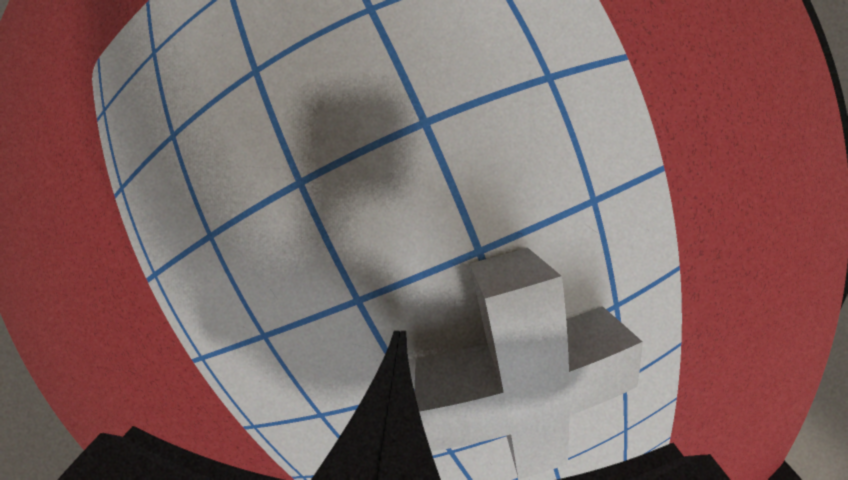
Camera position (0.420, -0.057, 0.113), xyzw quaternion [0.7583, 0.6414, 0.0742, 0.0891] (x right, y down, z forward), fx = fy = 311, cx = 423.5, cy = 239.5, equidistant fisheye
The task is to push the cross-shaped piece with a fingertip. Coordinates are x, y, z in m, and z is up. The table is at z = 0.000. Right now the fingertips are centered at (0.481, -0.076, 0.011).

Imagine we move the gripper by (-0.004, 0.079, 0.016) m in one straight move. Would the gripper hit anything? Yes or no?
Yes
